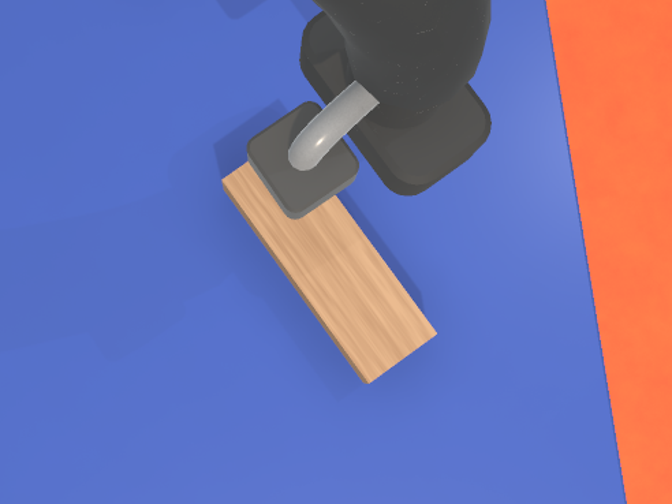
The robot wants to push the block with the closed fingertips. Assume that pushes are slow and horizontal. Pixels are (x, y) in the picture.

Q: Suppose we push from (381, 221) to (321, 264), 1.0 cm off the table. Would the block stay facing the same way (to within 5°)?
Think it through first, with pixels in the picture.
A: In the picture, it goes mostly left.
The center of mass is at (326, 259).
The push's line passes through the center of mass.
Pushing left, through the center of mass, slides it with almost no turn.
Answer: Yes
